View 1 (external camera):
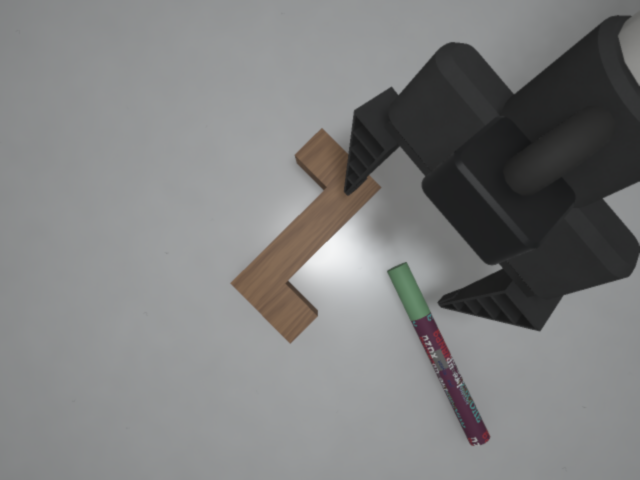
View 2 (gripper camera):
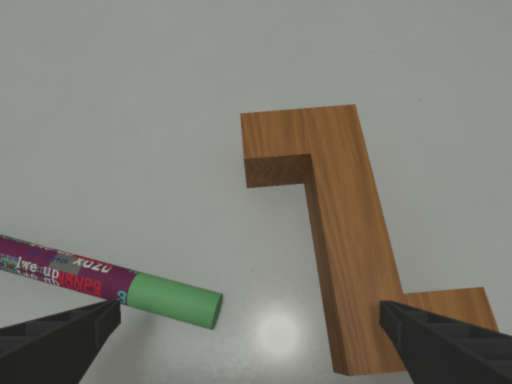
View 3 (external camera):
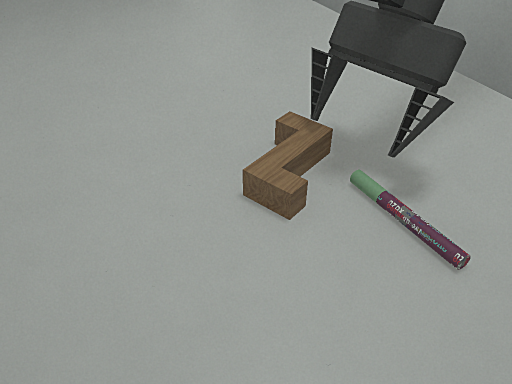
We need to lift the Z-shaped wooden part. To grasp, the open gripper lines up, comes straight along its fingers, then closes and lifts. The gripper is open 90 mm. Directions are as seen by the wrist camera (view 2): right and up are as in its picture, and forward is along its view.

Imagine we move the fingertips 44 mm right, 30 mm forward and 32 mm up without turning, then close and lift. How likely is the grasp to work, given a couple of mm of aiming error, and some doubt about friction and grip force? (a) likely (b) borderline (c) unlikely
b
